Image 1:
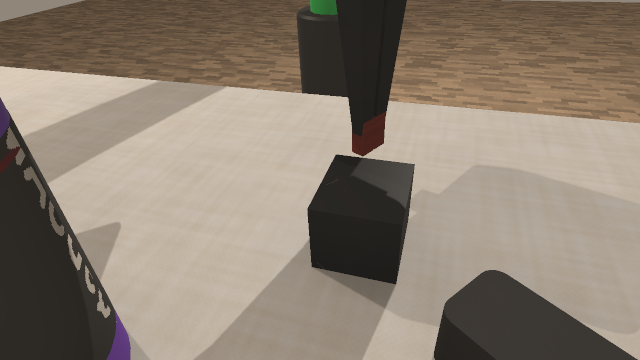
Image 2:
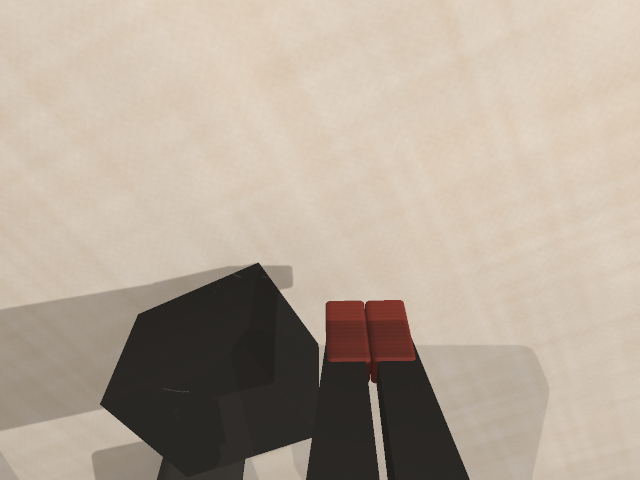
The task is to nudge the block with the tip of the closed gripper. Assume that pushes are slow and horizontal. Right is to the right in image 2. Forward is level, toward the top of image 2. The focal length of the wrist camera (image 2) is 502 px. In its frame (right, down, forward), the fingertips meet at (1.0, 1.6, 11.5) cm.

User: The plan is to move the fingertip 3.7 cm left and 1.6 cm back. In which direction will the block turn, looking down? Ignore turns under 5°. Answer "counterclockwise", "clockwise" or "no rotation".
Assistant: counterclockwise

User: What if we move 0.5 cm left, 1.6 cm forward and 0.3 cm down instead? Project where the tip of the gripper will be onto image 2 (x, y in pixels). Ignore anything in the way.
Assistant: (345, 247)

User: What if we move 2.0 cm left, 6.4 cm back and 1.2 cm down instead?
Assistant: (289, 436)
